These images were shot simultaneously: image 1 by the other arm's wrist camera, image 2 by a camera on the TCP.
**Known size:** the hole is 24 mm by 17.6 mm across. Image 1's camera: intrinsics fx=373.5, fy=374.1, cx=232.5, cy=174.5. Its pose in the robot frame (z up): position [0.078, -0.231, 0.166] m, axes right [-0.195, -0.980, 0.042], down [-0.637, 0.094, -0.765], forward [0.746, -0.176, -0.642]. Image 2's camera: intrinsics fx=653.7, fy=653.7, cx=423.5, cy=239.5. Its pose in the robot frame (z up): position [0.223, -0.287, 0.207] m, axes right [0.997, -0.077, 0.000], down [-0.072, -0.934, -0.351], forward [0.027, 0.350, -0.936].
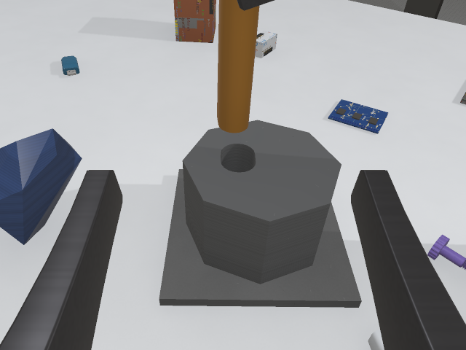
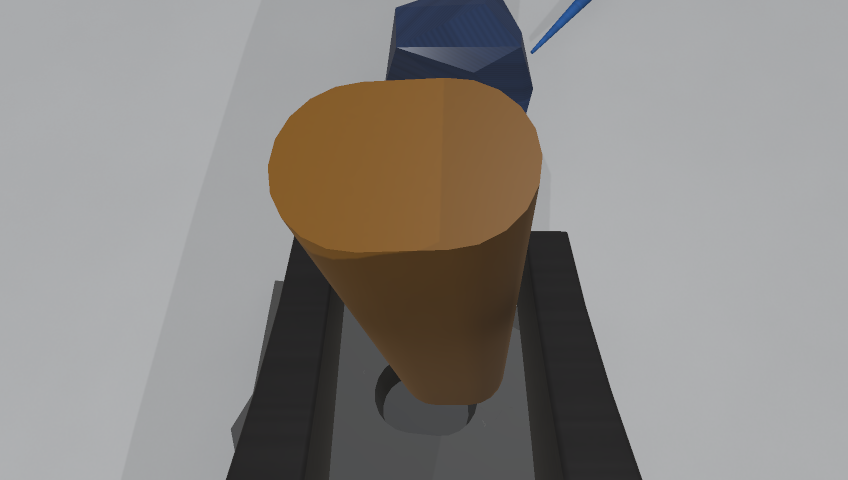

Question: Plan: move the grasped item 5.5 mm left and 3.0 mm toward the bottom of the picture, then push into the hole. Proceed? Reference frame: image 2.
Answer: Not yet. Tilt the grasped item's tail end 5 degrees right, pivoting on its tip. Roll it 6 degrees clockwise, as seen from its tail end. Then make that move, and slide it straight in.
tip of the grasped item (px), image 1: [232, 119]
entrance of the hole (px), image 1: [238, 157]
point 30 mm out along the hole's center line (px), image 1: [241, 104]
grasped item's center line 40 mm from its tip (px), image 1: [236, 39]
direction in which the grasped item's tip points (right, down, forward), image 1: [-0.05, 0.71, 0.70]
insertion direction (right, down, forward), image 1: [-0.04, 0.77, 0.64]
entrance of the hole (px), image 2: [426, 395]
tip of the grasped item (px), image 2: [452, 368]
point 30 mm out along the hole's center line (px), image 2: [426, 374]
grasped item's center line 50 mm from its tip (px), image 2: [437, 305]
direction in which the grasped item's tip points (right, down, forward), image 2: [0.08, 0.36, 0.93]
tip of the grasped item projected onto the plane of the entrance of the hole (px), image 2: [449, 382]
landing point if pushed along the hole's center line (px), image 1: [231, 151]
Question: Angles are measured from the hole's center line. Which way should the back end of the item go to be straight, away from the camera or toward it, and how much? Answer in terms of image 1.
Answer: Away from the camera, 5 degrees.
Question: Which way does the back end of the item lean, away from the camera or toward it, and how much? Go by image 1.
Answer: Toward the camera, 5 degrees.
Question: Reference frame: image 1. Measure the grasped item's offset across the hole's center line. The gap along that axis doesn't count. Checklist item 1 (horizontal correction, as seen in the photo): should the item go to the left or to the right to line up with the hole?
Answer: Right
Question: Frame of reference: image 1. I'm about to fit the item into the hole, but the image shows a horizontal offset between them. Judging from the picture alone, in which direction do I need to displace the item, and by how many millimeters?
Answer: Right, 3.8 mm.
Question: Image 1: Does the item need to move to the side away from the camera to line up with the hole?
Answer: No
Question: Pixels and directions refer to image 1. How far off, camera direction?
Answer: 4.9 mm too far from the camera.
